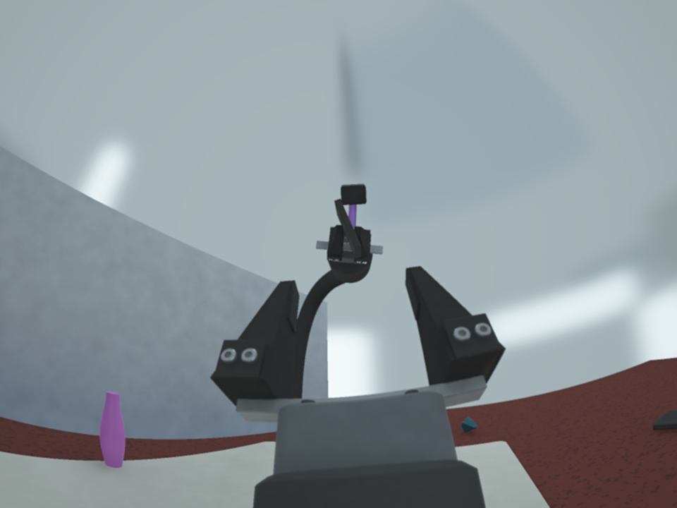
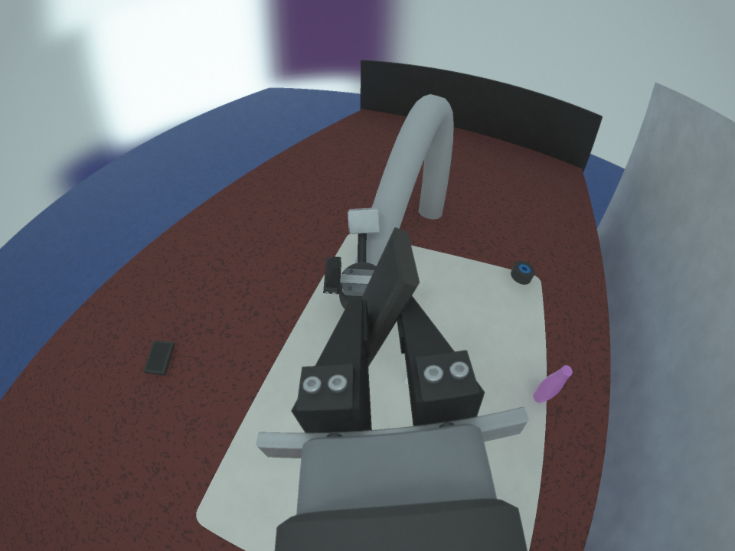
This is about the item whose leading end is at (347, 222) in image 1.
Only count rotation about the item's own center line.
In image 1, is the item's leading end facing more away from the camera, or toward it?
toward

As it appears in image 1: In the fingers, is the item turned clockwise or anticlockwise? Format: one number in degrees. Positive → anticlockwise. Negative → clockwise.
27

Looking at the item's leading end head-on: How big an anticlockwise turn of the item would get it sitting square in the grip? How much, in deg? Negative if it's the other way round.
-27

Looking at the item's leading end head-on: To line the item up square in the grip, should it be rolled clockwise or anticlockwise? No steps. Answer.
clockwise
